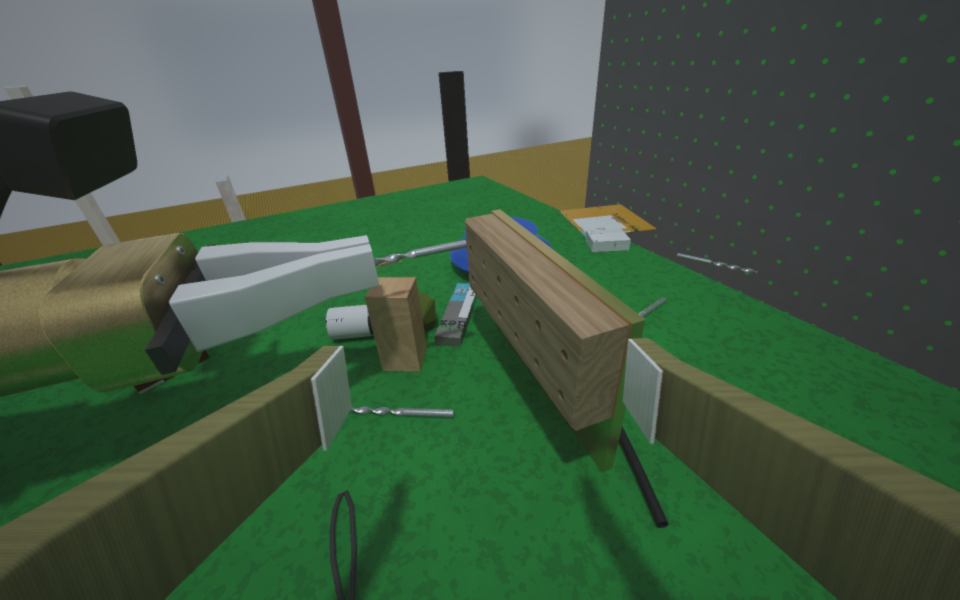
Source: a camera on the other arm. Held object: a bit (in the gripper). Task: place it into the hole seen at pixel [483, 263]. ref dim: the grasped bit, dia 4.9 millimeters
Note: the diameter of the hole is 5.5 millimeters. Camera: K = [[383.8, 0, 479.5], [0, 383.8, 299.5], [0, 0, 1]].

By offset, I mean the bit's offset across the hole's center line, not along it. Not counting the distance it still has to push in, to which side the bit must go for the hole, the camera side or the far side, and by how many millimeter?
To the far side, 4.2 mm.

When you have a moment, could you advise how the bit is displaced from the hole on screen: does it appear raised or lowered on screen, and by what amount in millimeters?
Raised, 14.4 mm

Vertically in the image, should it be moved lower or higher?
Lower

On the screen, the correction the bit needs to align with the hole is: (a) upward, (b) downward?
(b) downward
